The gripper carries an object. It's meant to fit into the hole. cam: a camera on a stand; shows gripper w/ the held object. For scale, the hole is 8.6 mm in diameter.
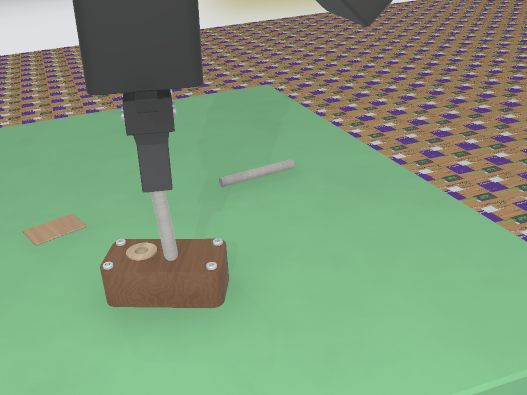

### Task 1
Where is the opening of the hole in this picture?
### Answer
[141, 250]
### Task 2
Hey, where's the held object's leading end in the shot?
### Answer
[172, 259]
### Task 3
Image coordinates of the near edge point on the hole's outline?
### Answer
[141, 254]
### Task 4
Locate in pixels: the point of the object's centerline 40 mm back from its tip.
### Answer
[159, 200]
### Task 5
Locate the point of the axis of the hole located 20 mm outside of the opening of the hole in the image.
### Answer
[137, 222]
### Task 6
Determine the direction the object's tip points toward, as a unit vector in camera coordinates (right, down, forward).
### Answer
[0.13, 0.87, 0.47]
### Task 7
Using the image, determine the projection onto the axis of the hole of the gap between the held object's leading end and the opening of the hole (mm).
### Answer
2.8 mm
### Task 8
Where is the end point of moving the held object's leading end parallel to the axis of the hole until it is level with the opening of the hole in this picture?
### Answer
[172, 263]
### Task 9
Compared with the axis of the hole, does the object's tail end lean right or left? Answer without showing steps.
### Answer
left
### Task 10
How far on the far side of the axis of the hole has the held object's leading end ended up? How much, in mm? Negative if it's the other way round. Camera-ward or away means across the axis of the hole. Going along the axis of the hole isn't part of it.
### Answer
-21.1
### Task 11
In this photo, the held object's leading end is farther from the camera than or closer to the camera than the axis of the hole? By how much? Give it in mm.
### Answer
closer, 21.1 mm
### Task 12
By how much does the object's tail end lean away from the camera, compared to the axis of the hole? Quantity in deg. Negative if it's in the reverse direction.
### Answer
-1
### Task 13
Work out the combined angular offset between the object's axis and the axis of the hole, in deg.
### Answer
4°
